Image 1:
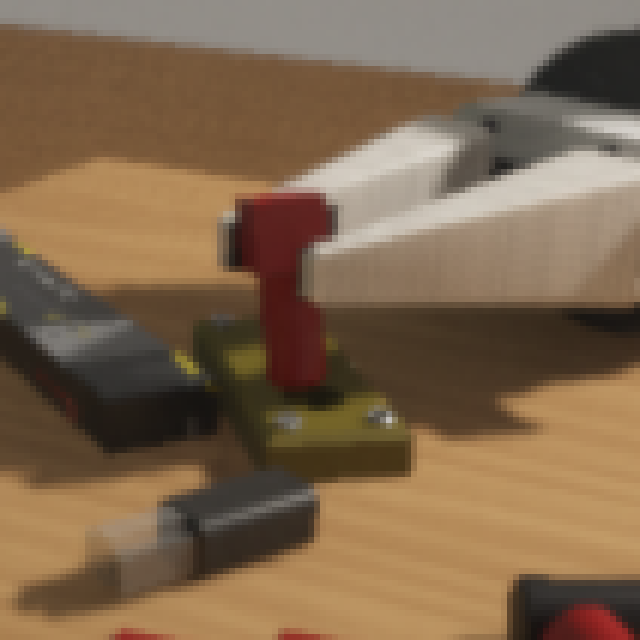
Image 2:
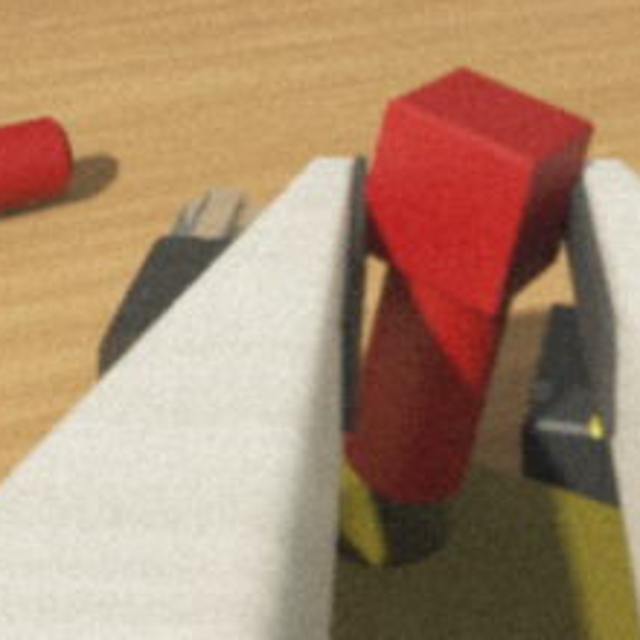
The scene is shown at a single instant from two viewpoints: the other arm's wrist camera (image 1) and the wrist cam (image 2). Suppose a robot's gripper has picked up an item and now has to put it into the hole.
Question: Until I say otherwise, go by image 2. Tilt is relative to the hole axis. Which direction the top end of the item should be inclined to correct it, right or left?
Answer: It should be inclined to the left.
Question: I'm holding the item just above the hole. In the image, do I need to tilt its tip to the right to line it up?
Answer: Yes
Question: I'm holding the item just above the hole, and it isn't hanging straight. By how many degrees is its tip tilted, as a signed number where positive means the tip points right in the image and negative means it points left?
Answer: -13°
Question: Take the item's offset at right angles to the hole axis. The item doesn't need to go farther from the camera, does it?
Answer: No, it doesn't.
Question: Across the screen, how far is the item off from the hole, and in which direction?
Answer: 2 mm to the right
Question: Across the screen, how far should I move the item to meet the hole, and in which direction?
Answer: 2 mm to the left
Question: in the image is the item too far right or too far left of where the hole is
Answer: too far right
